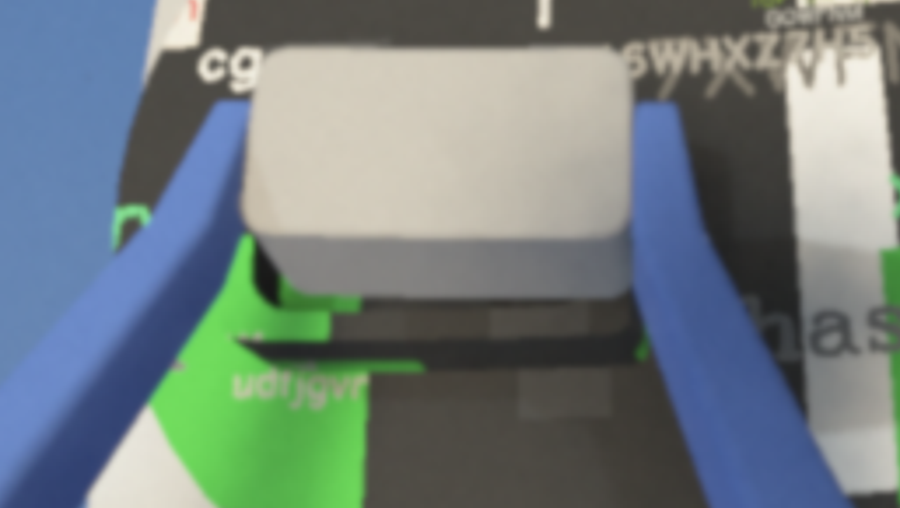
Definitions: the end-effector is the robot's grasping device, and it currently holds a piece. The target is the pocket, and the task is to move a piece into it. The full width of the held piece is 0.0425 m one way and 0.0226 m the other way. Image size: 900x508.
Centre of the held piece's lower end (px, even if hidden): (460, 211)
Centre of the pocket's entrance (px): (421, 210)
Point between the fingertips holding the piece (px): (444, 141)
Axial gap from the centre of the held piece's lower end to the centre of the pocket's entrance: 12.4 mm
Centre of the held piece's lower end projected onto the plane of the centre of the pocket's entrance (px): (484, 244)
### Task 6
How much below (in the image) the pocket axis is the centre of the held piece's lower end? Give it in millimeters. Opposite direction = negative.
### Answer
4.7
